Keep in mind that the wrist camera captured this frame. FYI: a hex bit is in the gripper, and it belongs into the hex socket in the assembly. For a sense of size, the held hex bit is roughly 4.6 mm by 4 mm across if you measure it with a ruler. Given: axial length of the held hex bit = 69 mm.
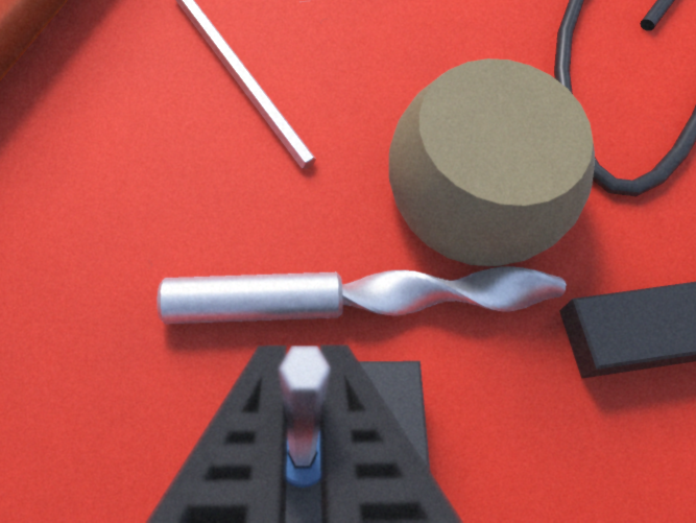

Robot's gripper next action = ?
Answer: It's lined up and straight, so push it straight in.

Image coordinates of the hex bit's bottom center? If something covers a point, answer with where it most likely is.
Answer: (302, 453)

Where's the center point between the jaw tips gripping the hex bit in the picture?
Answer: (303, 390)

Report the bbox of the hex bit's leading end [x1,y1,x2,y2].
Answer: [290, 441, 314, 465]

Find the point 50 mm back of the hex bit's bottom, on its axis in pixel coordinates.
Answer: (303, 404)

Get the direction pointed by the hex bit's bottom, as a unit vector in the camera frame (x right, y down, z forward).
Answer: [-0.02, 0.50, 0.86]

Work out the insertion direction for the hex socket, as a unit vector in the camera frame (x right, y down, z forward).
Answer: [-0.02, 0.51, 0.86]

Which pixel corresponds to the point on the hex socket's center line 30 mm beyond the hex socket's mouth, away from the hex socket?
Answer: (302, 427)

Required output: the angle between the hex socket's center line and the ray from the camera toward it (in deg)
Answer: 6°

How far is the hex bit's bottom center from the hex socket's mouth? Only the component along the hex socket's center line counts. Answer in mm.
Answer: Unclear when looking along the axis: about 0 to 10 mm. A look from the side would help.

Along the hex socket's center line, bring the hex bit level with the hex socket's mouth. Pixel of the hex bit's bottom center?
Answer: (302, 453)

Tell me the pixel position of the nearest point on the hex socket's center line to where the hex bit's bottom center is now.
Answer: (302, 453)
